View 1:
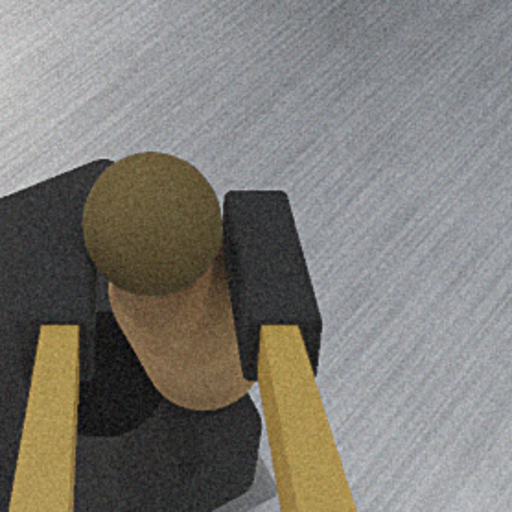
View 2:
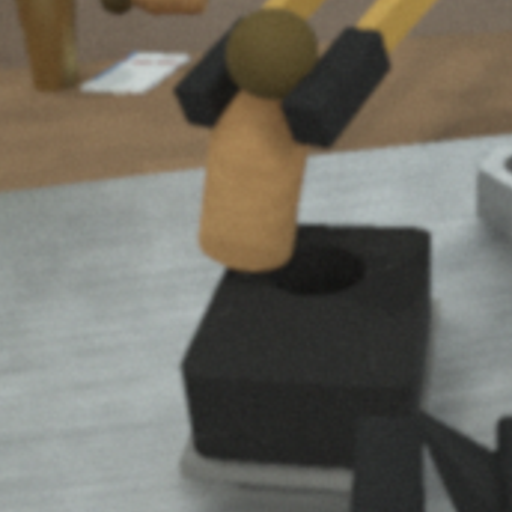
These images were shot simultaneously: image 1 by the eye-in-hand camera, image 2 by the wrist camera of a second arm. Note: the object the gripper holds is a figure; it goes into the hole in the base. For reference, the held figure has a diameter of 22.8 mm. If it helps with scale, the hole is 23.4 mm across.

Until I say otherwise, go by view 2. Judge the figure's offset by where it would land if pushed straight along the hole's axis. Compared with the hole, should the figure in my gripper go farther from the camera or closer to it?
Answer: It should go closer to the camera.
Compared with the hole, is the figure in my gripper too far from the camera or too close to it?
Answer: It's too far from the camera.
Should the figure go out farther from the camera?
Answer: No
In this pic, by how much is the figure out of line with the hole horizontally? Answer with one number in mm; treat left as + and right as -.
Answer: +16.4 mm
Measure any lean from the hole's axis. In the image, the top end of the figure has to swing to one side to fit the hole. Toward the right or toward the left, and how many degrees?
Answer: Toward the left, 11.5°
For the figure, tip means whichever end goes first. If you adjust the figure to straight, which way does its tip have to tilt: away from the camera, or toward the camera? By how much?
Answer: Toward the camera, 2.3 degrees
